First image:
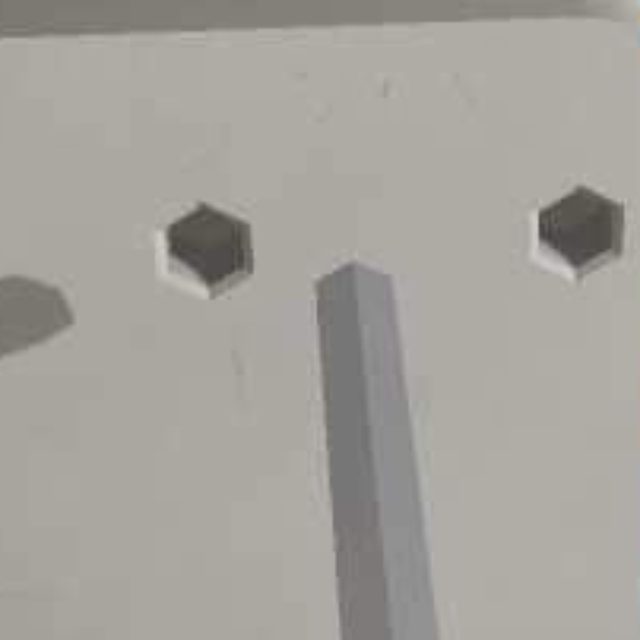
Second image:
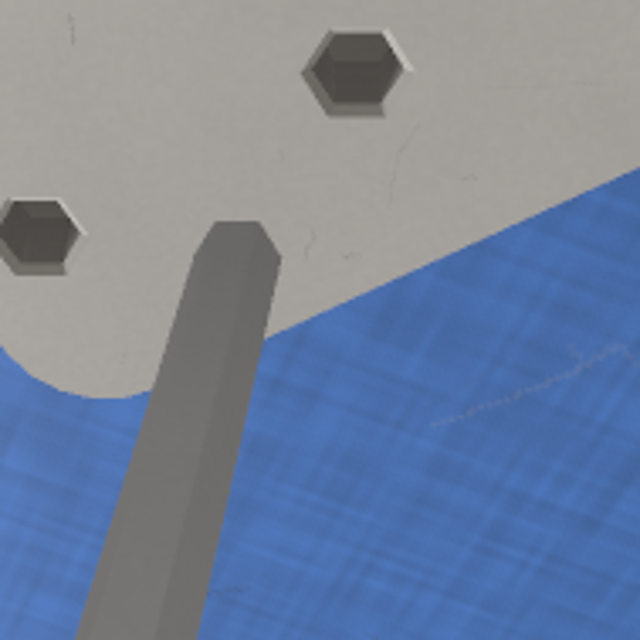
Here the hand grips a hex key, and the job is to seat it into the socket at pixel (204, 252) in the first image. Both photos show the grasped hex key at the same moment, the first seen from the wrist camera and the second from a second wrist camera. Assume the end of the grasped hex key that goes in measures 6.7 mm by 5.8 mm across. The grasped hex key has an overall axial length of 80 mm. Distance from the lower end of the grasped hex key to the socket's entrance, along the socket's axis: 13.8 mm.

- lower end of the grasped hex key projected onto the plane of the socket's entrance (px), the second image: (247, 161)
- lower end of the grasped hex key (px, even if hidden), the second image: (238, 253)
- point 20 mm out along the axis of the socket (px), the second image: (357, 208)
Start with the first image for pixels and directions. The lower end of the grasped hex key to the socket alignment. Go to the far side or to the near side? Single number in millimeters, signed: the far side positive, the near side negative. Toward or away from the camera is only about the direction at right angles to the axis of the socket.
+2.7
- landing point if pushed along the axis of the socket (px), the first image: (344, 218)
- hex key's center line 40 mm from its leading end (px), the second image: (157, 556)
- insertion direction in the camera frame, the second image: [0.11, -0.58, 0.81]
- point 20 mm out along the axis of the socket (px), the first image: (201, 370)
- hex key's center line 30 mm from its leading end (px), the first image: (381, 562)
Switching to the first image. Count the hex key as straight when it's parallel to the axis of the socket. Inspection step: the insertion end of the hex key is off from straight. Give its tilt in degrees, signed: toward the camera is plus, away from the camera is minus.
8.0°
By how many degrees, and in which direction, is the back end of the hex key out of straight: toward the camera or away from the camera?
8.0°, away from the camera
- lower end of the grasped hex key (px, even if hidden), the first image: (354, 294)
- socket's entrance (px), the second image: (358, 73)
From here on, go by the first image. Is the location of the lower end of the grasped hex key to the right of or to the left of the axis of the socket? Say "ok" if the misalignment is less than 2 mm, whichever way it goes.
right
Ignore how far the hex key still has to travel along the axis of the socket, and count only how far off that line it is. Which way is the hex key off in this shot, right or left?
It's off to the right.
